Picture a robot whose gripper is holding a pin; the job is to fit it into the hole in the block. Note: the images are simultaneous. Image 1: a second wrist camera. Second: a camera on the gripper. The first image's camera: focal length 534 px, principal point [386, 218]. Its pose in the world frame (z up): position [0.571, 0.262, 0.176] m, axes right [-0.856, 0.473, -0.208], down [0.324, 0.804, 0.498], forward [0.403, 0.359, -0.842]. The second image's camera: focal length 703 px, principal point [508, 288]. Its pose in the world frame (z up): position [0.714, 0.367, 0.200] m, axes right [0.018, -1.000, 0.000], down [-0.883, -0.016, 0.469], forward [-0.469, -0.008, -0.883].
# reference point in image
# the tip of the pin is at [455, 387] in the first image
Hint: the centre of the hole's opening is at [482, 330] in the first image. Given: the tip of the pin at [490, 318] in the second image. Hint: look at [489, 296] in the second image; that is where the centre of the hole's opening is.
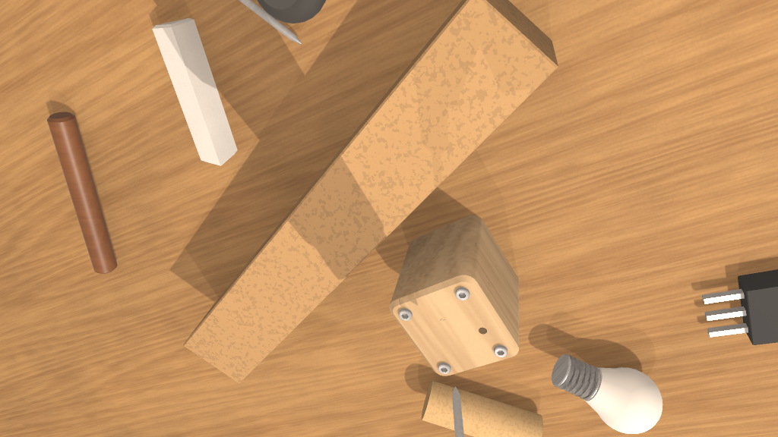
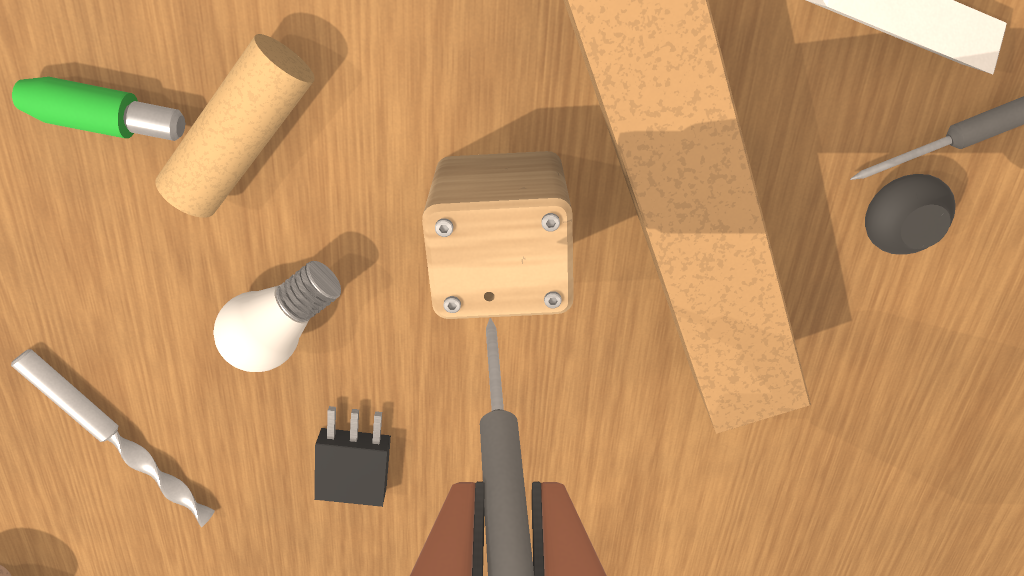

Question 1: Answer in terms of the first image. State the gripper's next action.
Tilt the pin's back end 8° left and 10° away from the camera, pivoting on its tip. Move the pin 6.6 mm right and 2.8 mm towards the camera. Then push it straight in.
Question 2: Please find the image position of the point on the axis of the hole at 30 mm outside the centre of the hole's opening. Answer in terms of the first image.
[476, 402]
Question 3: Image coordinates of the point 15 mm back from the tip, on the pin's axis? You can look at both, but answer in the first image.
[458, 422]
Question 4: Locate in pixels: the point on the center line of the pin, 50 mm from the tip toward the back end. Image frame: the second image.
[506, 514]
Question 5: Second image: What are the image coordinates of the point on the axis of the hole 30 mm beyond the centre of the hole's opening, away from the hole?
[485, 361]
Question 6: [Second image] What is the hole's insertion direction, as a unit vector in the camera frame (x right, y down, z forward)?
[0.00, -0.47, 0.88]
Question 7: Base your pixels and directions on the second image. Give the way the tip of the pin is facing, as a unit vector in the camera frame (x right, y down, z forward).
[-0.07, -0.64, 0.77]
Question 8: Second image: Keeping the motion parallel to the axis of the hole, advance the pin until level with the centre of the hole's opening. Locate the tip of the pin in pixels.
[492, 272]
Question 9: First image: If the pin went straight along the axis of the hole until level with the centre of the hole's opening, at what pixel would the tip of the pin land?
[462, 334]
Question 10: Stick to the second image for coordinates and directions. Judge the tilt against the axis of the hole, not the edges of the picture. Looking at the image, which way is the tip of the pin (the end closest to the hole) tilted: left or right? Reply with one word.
left
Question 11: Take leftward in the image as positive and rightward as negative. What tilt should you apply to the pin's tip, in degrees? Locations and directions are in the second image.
-5°
